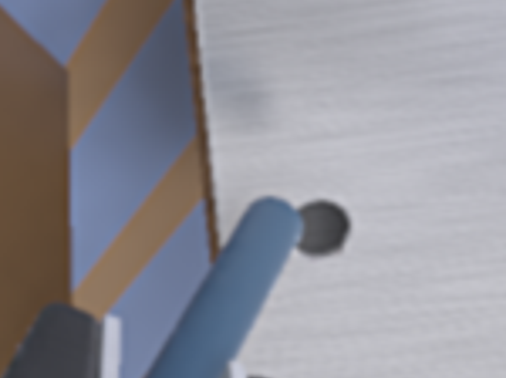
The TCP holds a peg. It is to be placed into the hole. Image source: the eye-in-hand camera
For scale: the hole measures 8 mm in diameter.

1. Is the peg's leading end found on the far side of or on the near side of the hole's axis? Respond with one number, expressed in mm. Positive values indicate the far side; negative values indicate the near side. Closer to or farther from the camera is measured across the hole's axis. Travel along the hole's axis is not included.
-11.5
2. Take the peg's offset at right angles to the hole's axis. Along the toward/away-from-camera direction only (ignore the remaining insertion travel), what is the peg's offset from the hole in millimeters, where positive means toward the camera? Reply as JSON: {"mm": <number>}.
{"mm": 11.5}
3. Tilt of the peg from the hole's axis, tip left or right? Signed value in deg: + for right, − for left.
+19
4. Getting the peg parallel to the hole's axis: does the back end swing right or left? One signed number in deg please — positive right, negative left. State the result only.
+19
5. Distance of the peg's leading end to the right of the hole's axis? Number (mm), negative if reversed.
-5.0
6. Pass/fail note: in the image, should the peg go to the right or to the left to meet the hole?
To the right
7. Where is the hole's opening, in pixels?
[319, 231]
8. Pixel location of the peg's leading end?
[273, 222]
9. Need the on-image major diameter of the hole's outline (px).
64
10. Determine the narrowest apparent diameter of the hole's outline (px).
56
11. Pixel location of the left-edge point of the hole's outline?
[288, 238]
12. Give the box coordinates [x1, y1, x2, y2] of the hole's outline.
[288, 202, 351, 259]
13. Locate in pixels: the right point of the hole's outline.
[350, 224]
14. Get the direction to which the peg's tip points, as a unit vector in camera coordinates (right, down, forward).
[0.36, -0.50, 0.79]
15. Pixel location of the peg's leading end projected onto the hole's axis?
[337, 301]
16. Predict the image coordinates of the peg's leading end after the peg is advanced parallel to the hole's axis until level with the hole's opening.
[261, 158]
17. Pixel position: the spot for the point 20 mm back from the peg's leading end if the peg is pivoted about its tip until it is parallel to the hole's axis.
[288, 304]
